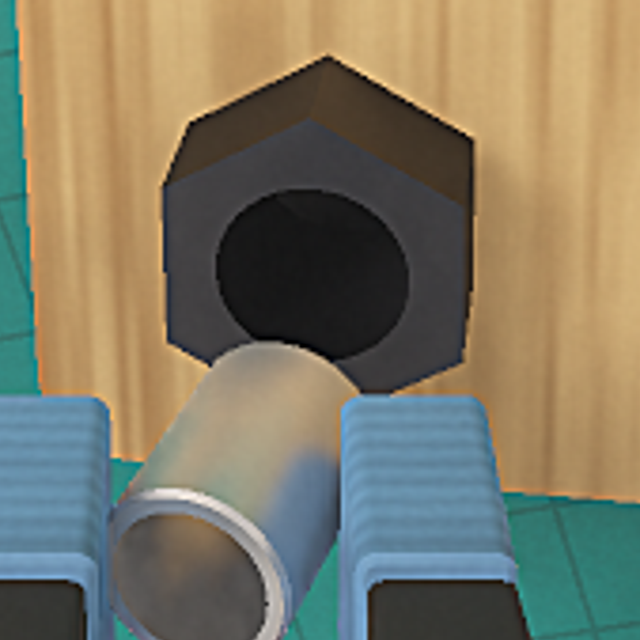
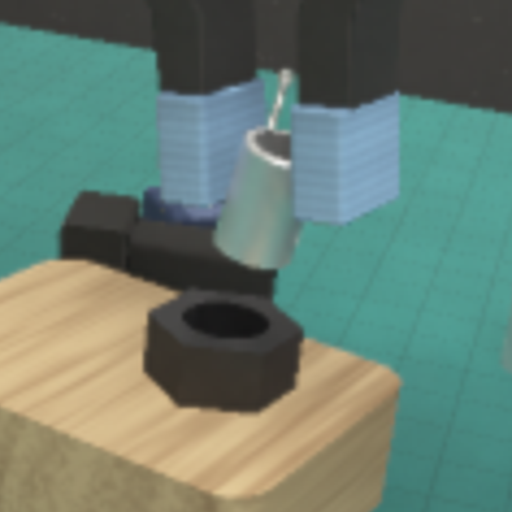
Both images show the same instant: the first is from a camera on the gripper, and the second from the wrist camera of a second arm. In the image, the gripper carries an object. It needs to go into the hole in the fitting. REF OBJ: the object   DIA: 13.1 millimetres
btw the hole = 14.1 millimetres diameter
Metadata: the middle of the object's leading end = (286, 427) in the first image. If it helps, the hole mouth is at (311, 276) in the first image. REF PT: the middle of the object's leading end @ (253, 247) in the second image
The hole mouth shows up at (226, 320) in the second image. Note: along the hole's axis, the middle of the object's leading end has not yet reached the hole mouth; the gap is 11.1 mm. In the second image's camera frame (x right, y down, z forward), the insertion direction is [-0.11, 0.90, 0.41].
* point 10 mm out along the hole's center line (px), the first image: (292, 350)
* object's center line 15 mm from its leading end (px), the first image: (207, 555)
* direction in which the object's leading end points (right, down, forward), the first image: [0.37, -0.31, 0.88]
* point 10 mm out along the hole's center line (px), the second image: (233, 262)
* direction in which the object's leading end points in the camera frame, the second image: [-0.27, 0.83, 0.49]
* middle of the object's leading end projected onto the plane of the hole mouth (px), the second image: (245, 310)
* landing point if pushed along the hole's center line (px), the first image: (307, 341)
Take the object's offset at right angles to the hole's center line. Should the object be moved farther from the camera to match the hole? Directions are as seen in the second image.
No
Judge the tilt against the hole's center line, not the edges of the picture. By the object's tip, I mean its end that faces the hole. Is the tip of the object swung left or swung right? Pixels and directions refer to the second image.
It's swung left.
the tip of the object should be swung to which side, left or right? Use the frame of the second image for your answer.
right
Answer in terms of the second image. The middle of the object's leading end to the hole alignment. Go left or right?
left
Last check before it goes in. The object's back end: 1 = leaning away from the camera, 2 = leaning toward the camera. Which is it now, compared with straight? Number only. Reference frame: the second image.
2
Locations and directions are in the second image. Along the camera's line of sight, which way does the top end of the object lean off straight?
Toward the camera
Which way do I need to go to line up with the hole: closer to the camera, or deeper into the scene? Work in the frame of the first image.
Closer to the camera.
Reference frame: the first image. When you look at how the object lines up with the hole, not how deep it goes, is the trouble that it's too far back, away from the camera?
Yes
